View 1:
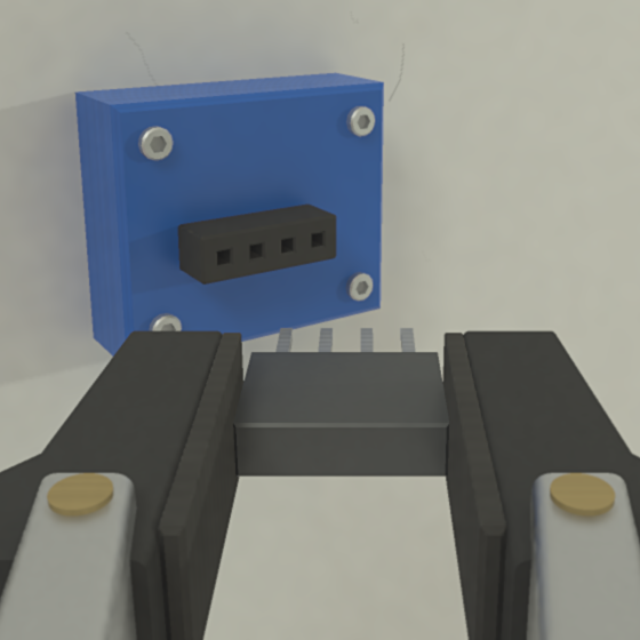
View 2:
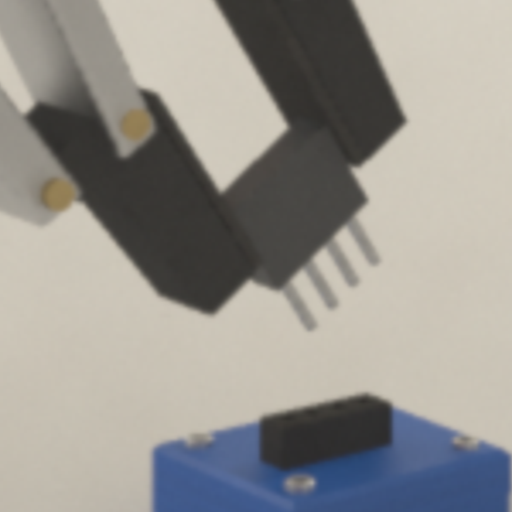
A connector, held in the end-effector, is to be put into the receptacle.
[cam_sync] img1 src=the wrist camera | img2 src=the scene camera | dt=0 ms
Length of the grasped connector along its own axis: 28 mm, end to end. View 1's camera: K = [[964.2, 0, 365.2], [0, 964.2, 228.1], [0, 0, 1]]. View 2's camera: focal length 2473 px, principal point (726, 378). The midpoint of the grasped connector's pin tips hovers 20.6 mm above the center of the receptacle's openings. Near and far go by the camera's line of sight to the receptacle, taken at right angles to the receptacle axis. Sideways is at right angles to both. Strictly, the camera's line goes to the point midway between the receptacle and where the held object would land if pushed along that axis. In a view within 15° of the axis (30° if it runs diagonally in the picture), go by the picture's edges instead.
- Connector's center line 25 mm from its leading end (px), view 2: (274, 179)
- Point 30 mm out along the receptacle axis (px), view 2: (327, 228)
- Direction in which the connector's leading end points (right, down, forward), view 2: [0.32, 0.68, 0.66]
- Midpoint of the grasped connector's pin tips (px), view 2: (344, 294)
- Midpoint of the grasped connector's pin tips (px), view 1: (346, 333)
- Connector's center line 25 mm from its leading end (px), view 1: (342, 435)
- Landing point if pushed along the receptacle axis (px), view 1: (267, 287)
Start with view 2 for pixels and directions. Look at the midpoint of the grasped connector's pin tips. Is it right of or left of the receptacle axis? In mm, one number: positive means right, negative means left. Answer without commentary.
+2.7
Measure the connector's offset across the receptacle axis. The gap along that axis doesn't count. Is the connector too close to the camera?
Yes.
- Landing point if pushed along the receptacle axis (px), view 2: (343, 418)
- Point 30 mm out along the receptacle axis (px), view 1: (397, 312)
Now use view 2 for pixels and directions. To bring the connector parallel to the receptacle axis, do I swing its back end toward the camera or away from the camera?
Away
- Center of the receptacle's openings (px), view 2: (326, 408)
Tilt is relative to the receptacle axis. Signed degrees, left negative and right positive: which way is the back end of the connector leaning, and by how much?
-25°
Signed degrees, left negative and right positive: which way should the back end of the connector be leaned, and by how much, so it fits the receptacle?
+25°
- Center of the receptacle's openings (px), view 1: (272, 248)
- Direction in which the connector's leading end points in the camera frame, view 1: [0.00, -0.32, 0.95]
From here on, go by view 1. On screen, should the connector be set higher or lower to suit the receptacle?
higher
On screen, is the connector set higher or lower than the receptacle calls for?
lower
